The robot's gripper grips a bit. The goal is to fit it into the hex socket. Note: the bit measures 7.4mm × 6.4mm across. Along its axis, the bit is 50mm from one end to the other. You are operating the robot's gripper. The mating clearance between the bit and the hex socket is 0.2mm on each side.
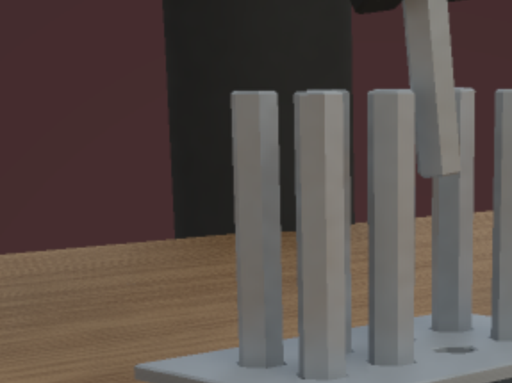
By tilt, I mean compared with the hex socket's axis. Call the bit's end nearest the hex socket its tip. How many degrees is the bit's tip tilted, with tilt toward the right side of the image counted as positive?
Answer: 5°
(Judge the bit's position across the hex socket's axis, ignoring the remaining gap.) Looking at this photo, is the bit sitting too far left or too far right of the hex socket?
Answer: It's sitting too far left.
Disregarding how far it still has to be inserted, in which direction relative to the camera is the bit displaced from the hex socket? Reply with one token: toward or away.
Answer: toward
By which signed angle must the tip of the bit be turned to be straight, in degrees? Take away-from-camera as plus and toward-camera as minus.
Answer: -5°
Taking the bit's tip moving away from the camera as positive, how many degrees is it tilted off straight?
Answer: 5°
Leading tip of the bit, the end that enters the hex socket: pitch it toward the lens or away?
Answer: Toward the lens
